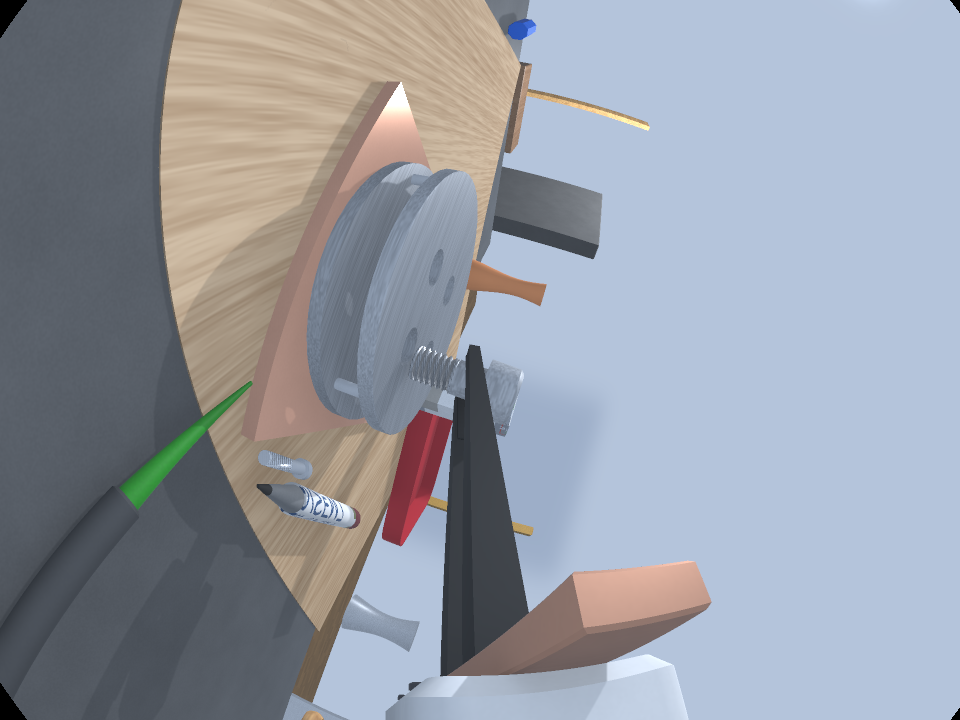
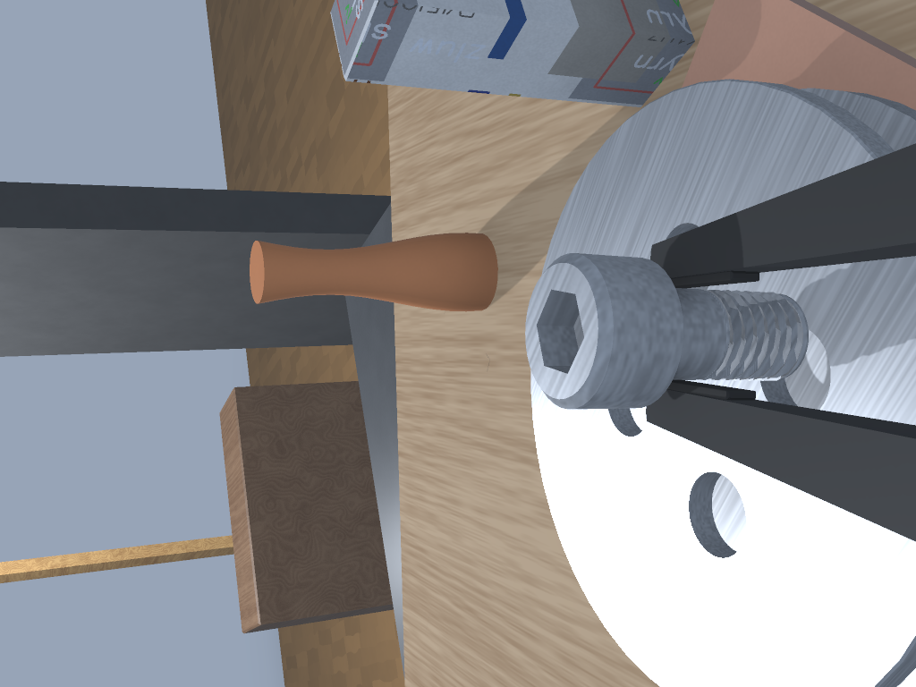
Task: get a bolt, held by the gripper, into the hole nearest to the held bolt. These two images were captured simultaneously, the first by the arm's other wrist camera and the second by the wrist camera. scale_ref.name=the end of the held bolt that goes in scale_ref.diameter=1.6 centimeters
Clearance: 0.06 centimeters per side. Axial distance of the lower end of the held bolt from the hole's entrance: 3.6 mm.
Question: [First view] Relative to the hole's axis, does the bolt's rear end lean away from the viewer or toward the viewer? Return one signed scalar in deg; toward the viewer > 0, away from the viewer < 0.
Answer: -1
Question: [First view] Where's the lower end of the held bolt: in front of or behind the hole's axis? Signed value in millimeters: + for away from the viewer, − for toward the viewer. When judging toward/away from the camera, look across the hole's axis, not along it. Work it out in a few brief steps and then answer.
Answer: The first view: tip at (415,362), hole at (409,346)
The second view: tip at (777,336), hole at (793,372)
Let g be the gap along the axis, d the offset away from the first view's camera, and s the offset downward in the first view
s ≈ 5.5 mm
In the first view it looks 4.5 mm out along the axis: 0.96 g + 0.29 d - 0.01 s = 4.5
In the second view it looks -6.6 mm across the axis (down is positive): -0.63 d - 0.78 s = -6.6
Solving: g = 3.6 mm, d = 3.7 mm
Final answer: 3.7
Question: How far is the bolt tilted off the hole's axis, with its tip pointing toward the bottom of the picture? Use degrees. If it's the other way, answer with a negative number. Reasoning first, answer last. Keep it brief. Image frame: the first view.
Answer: Tip at (415,362)
30 mm back along its center line: (480,385)
If it were straight, that would be at (481,382)
The difference has a component of 3.3 px toward the bottom of the picture
At about 2.36 px/mm, that's 3.3 / 2.36 = 1.4 mm
Its rear end leans asin(1.4 / 30) = 3° that way, so its tip points toward the top of the picture
Final answer: -3
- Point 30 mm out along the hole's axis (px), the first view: (476,367)
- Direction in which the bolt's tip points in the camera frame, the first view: [-0.94, -0.34, 0.06]
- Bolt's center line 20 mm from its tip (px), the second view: (688,334)
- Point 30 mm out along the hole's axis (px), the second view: (658,380)
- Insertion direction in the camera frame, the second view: [0.91, -0.03, 0.42]
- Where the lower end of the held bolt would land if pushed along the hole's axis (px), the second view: (792,336)
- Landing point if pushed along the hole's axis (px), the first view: (408,359)
